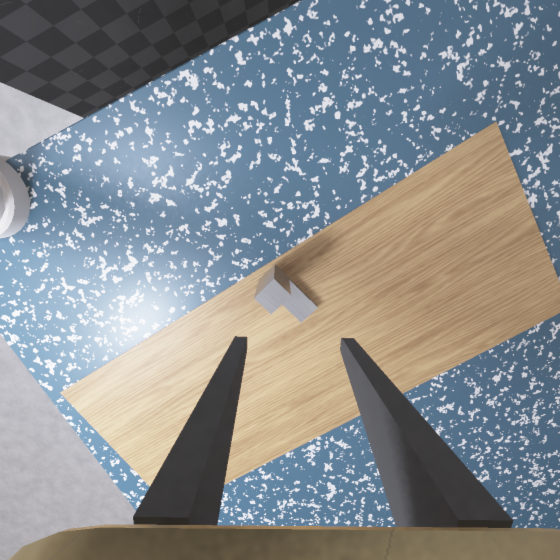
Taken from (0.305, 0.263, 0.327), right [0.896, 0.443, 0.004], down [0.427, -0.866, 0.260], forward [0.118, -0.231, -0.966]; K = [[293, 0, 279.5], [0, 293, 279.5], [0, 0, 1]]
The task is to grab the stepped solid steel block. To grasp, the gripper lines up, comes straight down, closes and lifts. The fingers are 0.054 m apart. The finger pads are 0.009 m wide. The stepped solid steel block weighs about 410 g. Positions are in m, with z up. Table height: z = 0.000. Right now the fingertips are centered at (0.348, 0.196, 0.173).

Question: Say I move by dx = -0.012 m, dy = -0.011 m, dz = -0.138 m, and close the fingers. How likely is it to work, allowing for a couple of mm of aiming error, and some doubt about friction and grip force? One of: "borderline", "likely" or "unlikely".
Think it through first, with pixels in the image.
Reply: Open fingertips: (246, 284) and (298, 284)
Their height above the table: 0.035 m
Way in: clear.
The fingers overlap it by 0.032 m from their tips.
Width at the pads: 0.034 m
Once gripped, the pads press on it head-on.
Weight: about 410 g
Center of mass: (278, 290), 0.010 m horizontally from the middle of where it's gripped
The pads can hold that.
Answer: likely

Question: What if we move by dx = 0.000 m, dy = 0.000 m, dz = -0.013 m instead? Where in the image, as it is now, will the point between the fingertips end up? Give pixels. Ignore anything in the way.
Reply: (292, 333)

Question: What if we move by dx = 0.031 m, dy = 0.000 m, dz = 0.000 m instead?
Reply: (340, 364)

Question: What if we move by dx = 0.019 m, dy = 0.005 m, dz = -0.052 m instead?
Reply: (316, 315)

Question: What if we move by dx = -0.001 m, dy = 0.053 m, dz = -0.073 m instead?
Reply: (319, 243)
